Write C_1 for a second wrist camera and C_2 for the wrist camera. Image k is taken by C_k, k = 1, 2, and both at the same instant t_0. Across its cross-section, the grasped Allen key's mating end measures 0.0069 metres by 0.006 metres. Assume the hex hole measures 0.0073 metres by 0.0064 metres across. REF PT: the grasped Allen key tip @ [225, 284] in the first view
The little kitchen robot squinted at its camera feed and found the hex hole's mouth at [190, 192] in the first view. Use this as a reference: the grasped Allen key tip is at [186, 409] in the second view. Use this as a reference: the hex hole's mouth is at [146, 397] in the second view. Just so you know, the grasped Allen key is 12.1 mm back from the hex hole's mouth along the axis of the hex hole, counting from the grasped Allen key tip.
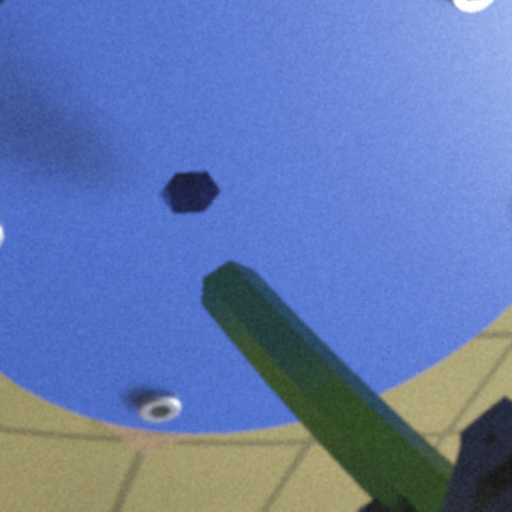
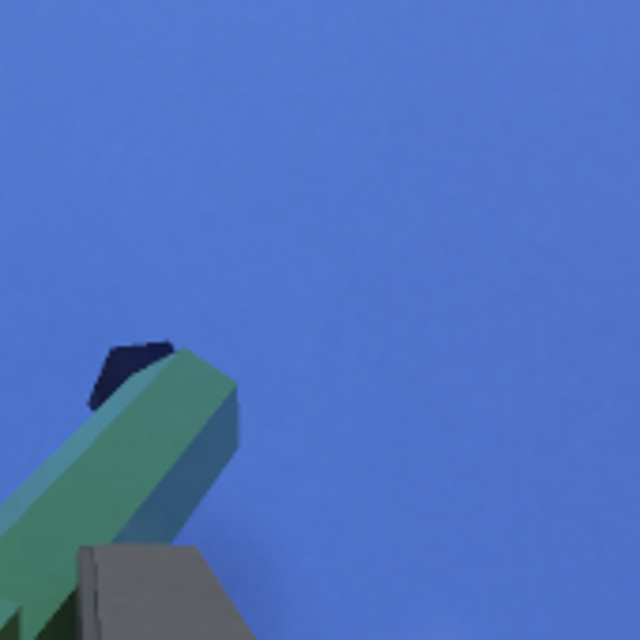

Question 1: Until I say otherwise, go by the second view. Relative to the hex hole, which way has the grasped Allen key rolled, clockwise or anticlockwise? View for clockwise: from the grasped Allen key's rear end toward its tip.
Anticlockwise
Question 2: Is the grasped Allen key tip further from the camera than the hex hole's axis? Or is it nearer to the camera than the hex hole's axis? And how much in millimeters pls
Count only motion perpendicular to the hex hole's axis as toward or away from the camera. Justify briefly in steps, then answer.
The second view: tip at [186, 409], hex hole at [146, 397]
The first view: tip at [225, 284], hex hole at [190, 192]
Let g be the gap along the axis, d the offset away from the second view's camera, and s the offset to the right in the second view
s ≈ 2.1 mm
In the second view it looks 1.2 mm out along the axis: 0.3 g + 0.95 d - 0.02 s = 1.2
In the first view it looks 10.4 mm out along the axis: 0.67 g - 0.42 d + 0.61 s = 10.4
Solving: g = 12.0 mm, d = -2.5 mm
So: Nearer, 2.5 mm
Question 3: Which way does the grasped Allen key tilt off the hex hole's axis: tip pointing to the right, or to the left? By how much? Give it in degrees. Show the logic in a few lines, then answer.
Tip at [186, 409]
30 mm back along its center line: [53, 566]
If it were straight, that would be at [256, 631]
The difference has a component of 178.3 px to the left
At about 23.21 px/mm, that's 178.3 / 23.21 = 7.7 mm
Its rear end leans asin(7.7 / 30) = 15° that way, so its tip points to the right
So: Right, 15°
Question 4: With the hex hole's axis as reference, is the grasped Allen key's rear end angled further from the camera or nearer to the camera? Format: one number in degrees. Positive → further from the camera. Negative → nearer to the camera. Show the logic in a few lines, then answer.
Tip at [186, 409]
30 mm back along its center line: [53, 566]
If it were straight, that would be at [256, 631]
The difference has a component of 108.0 px nearer to the camera
At about 24.09 px/mm, that's 108.0 / 24.09 = 4.5 mm
Its rear end leans asin(4.5 / 30) = 9° that way, so its tip points further from the camera
So: -9
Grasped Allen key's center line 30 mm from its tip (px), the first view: [396, 466]
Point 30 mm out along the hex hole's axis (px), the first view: [257, 404]
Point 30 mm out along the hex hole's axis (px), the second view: [196, 591]
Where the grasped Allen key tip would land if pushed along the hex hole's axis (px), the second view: [167, 347]
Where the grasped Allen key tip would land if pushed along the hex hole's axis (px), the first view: [202, 210]
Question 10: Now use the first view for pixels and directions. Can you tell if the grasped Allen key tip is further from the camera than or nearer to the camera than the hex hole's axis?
Further
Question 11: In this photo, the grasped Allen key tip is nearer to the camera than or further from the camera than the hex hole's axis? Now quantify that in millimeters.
Further, 3.1 mm
